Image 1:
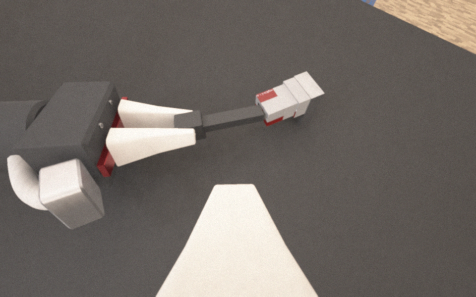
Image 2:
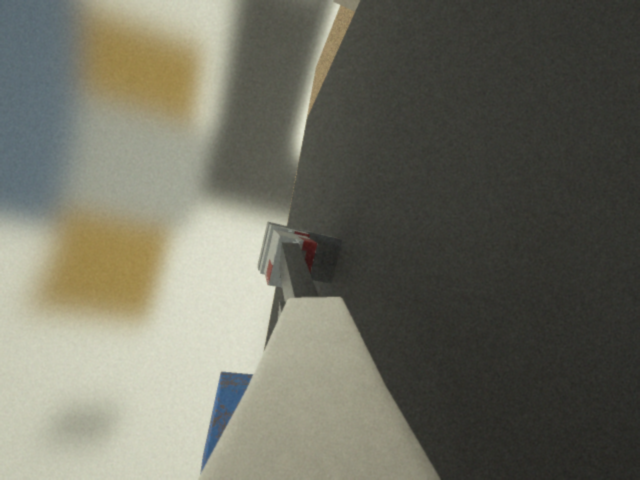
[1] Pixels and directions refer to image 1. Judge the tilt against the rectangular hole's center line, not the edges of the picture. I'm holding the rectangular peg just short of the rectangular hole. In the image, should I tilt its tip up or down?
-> Up
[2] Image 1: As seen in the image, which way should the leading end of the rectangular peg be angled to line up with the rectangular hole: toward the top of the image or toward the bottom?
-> top
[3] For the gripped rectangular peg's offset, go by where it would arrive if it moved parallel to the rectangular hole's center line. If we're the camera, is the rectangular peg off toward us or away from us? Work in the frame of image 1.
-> toward us
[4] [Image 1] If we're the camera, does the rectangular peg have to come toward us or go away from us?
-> away from us
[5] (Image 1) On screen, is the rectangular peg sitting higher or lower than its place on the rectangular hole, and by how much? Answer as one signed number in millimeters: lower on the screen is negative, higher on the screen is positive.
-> -1.8 mm
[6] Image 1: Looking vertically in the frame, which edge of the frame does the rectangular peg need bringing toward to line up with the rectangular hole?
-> The top edge
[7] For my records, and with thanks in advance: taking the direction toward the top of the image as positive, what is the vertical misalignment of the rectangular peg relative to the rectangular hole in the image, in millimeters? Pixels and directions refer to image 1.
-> -1.8 mm
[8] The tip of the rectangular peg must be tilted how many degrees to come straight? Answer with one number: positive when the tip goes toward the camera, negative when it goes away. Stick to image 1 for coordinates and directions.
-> -8.2°
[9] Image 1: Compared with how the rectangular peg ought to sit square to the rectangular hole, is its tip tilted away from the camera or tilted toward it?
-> Toward it
